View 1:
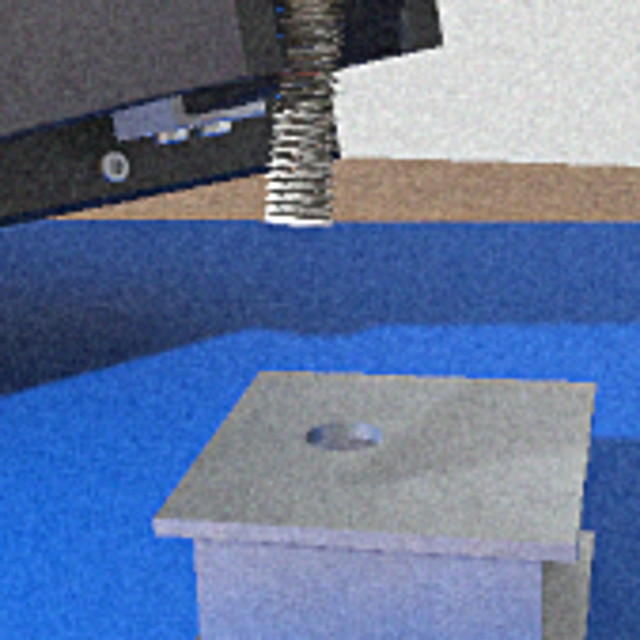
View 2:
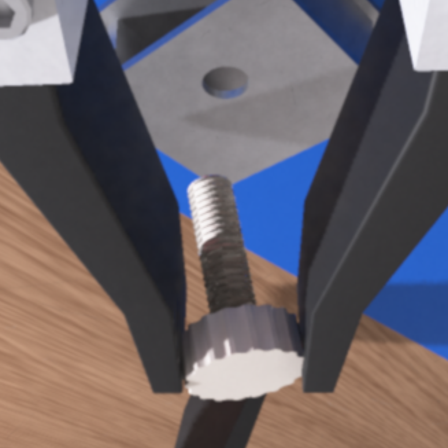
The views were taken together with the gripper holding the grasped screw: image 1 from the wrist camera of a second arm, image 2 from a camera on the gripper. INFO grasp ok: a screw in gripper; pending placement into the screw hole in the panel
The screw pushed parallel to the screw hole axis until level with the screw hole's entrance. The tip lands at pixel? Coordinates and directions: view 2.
(211, 71)
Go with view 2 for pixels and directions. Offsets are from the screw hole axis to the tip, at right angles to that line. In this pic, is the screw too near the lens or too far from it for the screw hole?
Too near
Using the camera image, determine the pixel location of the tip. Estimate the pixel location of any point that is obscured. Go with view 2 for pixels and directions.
(209, 187)
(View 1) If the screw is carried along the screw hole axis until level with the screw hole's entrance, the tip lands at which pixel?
(308, 434)
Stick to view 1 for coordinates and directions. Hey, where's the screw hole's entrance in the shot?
(343, 436)
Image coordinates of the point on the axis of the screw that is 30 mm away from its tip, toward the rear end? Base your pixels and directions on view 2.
(239, 342)
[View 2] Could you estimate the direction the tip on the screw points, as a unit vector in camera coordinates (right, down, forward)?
[-0.14, -0.89, 0.43]
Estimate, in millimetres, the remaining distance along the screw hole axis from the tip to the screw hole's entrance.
25.2 mm
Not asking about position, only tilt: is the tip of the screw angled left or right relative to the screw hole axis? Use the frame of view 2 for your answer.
Left
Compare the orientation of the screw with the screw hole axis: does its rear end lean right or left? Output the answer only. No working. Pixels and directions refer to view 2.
Right
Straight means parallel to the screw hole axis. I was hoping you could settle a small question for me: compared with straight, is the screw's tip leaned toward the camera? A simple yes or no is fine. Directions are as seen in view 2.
No
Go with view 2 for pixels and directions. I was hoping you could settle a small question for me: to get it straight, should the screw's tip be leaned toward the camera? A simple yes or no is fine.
Yes
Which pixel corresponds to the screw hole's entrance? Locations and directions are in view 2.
(225, 83)
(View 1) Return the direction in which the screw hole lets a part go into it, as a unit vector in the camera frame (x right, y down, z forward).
[0.05, 0.96, 0.26]
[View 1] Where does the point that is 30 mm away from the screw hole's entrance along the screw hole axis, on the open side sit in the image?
(334, 178)
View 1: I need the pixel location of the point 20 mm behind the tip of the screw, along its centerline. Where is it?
(310, 39)
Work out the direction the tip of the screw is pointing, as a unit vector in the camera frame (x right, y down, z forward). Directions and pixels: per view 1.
[-0.06, 0.99, 0.13]
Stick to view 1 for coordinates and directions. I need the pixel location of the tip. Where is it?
(299, 221)
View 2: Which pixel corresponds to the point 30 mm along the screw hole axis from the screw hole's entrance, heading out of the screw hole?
(225, 221)
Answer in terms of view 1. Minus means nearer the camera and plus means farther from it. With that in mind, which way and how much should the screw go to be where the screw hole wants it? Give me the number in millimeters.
-0.9 mm
